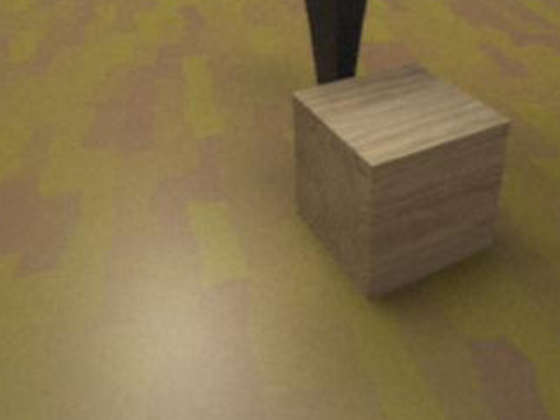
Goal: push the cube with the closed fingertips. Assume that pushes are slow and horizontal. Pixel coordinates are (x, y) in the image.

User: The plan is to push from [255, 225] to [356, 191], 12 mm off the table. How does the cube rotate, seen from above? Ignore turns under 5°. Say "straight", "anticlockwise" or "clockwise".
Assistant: clockwise
